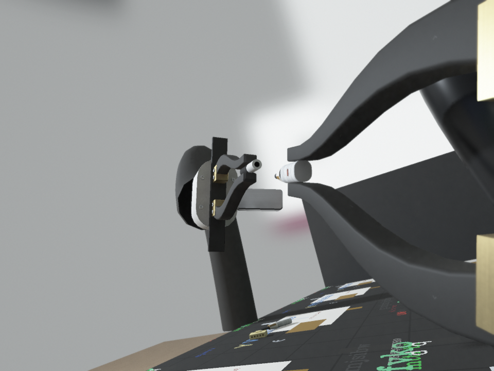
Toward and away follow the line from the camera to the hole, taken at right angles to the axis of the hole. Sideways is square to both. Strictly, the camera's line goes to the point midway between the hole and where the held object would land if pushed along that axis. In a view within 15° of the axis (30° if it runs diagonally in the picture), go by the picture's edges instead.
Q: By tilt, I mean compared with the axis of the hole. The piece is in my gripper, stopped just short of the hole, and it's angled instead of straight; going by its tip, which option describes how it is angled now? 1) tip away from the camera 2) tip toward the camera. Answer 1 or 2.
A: 1

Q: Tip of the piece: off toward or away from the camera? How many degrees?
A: Away, 12°

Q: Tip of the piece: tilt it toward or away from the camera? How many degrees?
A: Toward, 12°

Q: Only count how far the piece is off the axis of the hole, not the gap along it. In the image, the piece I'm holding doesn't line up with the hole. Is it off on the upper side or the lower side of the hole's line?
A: lower

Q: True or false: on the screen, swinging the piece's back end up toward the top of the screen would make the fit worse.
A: False
